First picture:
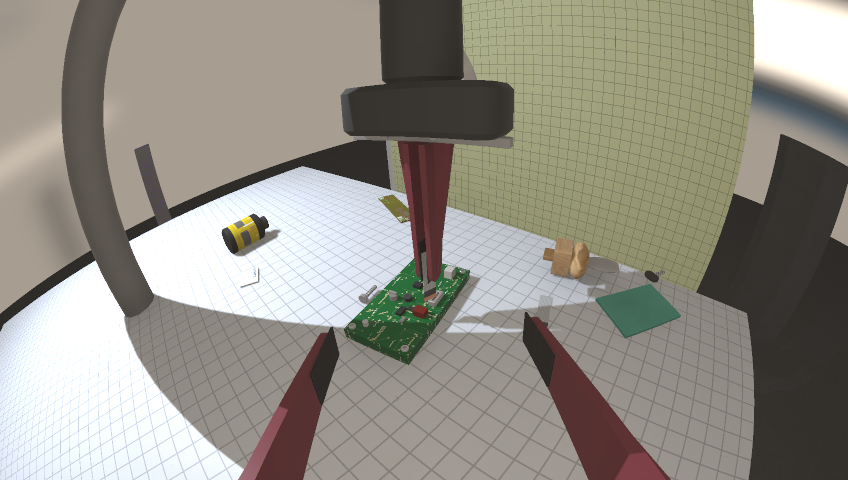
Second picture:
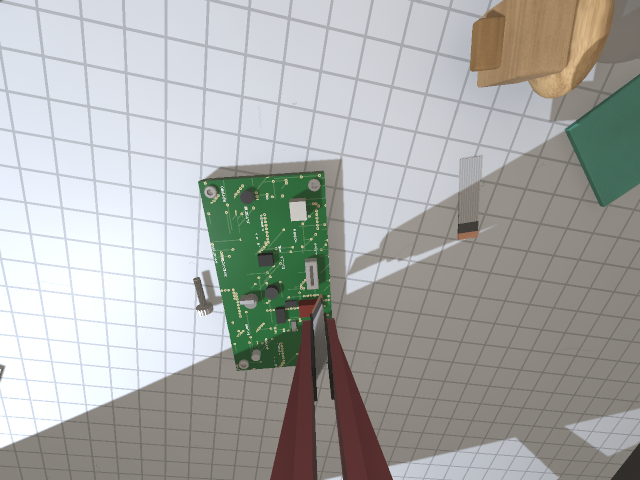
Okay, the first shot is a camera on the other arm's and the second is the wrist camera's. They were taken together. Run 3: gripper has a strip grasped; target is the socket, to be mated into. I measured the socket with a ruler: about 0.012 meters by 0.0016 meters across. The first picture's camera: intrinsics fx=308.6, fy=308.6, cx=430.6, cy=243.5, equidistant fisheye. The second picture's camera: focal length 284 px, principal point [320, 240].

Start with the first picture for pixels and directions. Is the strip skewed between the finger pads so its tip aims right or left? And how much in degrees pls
0.3° left

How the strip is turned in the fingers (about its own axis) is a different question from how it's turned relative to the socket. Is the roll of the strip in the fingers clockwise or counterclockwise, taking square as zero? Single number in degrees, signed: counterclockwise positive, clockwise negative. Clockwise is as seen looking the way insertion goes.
-26.9

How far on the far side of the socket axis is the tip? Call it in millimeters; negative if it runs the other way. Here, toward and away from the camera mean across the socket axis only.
-11.7

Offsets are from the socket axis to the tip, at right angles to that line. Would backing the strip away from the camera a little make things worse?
No

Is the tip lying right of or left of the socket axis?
Left

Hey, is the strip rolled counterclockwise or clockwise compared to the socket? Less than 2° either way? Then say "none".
Clockwise
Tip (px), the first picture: [430, 298]
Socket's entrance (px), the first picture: [435, 295]
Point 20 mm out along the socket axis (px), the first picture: [434, 277]
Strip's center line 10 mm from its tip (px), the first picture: [429, 289]
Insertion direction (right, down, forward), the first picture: [0.05, 0.86, 0.51]
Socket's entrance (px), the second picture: [312, 276]
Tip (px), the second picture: [316, 302]
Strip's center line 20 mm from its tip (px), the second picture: [318, 325]
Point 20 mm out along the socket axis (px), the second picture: [313, 295]
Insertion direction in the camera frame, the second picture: [-0.05, -0.34, 0.94]
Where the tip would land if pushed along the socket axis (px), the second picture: [316, 295]
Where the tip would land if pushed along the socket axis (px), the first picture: [430, 305]

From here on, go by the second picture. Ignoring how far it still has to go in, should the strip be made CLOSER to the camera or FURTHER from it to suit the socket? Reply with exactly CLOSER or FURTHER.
CLOSER

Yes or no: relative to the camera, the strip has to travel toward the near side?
Yes
